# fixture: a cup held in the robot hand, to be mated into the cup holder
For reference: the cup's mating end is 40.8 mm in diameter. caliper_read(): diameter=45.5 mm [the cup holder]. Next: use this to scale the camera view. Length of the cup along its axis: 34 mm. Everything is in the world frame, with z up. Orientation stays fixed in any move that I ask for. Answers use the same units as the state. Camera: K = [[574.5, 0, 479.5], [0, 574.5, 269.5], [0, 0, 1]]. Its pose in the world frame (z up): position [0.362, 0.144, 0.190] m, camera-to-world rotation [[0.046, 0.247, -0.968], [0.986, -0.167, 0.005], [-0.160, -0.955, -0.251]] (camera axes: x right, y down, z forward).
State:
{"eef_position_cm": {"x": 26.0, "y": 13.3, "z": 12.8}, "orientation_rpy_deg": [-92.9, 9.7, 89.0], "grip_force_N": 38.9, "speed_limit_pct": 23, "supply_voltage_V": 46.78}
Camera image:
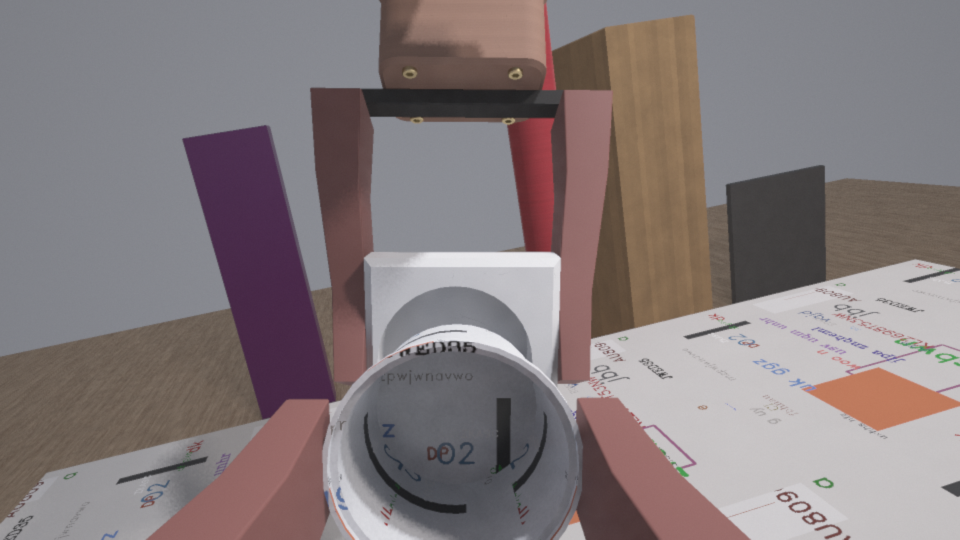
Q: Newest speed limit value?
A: 23%
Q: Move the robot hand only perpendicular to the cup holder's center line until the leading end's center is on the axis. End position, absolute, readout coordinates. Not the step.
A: {"x": 26.0, "y": 13.3, "z": 13.0}
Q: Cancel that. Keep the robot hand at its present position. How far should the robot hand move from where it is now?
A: {"x": 0.0, "y": 0.0, "z": 0.0}
